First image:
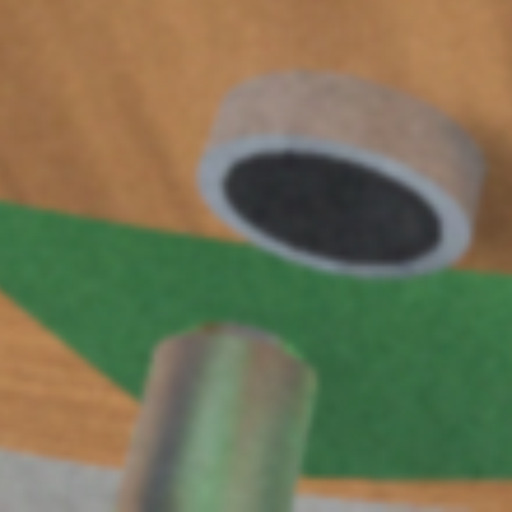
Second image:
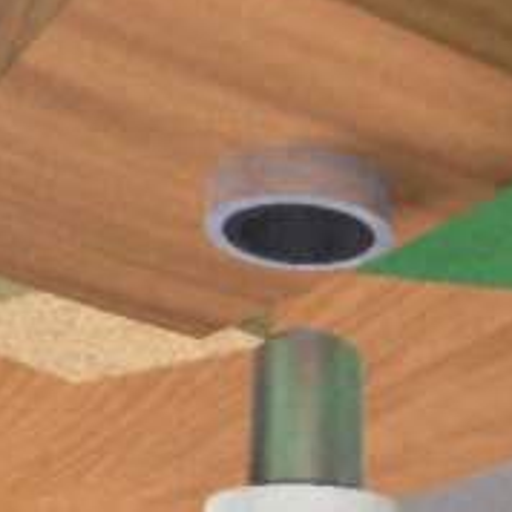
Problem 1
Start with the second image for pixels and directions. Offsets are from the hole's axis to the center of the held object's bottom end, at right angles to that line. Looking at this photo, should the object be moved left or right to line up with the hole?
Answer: It should be moved left.

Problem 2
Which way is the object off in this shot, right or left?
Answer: It's off to the right.

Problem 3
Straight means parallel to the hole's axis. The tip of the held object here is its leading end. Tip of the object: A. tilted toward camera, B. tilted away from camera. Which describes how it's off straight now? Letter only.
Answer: B

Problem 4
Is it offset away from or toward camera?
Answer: Away
